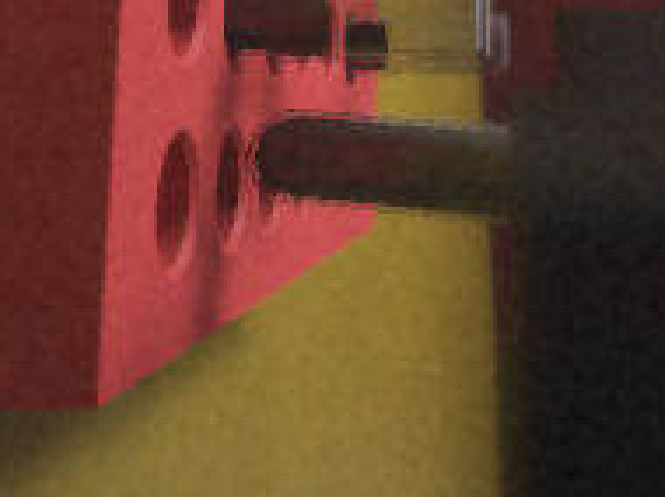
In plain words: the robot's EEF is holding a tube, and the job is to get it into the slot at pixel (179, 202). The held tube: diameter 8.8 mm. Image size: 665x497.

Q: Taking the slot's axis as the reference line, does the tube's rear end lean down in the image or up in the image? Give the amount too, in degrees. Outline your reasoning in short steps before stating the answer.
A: Tip at (251, 151)
20 mm back along its center line: (451, 170)
If it were straight, that would be at (458, 148)
The difference has a component of 22.0 px down in the image
At about 10.9 px/mm, that's 22.0 / 10.9 = 2.0 mm
Its rear end leans asin(2.0 / 20) = 6° that way, so its tip points up in the image
Answer: down, 6°
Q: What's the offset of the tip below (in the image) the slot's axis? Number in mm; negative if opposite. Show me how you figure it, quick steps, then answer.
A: Tip at (251, 151), slot at (179, 202)
Gap along the axis ≈ 2.1 mm
Pushed straight in, it lands at (230, 151)
Its miss has a component of 50.3 px up in the image
Scale that way ≈ 11.56 px/mm
Offset = 50.3 / 11.56 = 4.4 mm
Answer: -4.4
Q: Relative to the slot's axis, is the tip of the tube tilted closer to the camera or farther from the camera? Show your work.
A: If it were straight, the tube would be seen about 76° from end-on
It's seen about 66° from end-on
Its rear end leans 76 - 66 = 10° closer to the camera, so its tip points farther from the camera
Answer: farther
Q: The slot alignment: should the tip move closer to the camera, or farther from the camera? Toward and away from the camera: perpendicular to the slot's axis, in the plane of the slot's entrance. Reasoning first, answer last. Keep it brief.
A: Tip at (251, 151), slot at (179, 202)
Gap along the axis ≈ 2.1 mm
Pushed straight in, it lands at (230, 151)
Its miss has a component of 48.0 px farther from the camera
Scale that way ≈ 3.08 px/mm
Offset = 48.0 / 3.08 = 15.6 mm
Answer: closer
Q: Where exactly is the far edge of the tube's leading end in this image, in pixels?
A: (260, 151)
